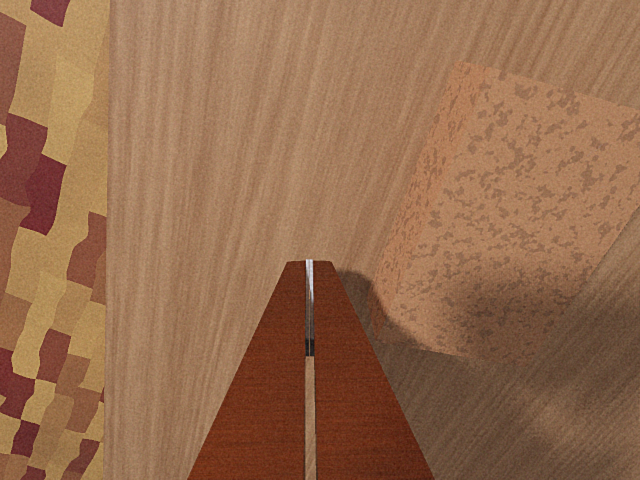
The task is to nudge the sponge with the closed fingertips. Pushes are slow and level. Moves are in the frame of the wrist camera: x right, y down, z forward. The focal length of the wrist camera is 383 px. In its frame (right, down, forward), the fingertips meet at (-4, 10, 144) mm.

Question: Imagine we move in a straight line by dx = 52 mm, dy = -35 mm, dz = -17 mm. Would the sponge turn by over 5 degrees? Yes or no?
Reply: Yes

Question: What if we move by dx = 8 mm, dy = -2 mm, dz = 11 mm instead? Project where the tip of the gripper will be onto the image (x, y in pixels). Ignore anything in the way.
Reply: (329, 260)

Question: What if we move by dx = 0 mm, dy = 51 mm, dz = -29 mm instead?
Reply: (306, 444)
